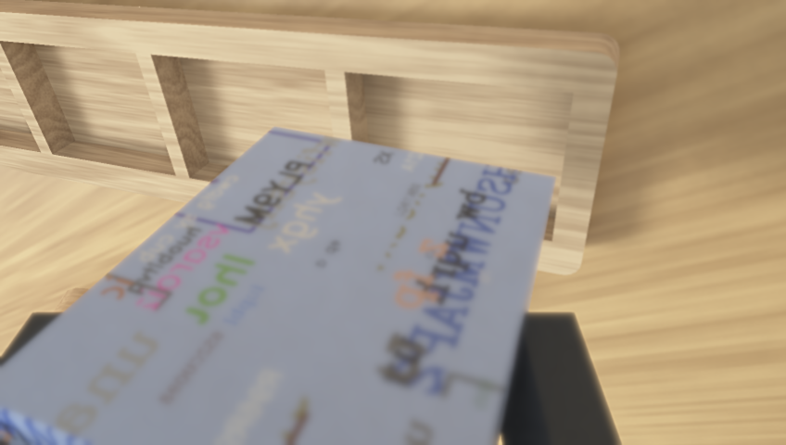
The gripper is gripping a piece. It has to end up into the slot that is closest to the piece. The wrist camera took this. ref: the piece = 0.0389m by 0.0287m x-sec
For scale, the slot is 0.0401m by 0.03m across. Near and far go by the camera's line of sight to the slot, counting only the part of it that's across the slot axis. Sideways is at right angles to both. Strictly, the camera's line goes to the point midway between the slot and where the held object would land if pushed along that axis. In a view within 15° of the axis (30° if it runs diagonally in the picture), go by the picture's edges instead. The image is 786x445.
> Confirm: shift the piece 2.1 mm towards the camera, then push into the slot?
No. That move goes the wrong way. Roll the piece 3° counterclockwise, as seen from its tail end. Shift the piece 2.1 mm away from the camera. Then guide it straight in.
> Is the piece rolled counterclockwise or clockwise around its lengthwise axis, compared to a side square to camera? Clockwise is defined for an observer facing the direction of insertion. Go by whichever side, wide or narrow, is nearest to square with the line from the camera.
Counterclockwise
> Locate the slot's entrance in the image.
[450, 158]
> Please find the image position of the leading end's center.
[404, 234]
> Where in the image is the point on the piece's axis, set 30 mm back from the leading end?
[313, 398]
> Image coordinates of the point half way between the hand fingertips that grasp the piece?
[311, 369]
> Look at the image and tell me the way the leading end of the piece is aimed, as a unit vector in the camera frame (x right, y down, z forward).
[0.34, -0.57, 0.75]
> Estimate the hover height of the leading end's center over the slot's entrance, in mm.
26.7 mm
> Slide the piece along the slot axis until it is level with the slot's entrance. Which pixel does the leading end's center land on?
[453, 149]
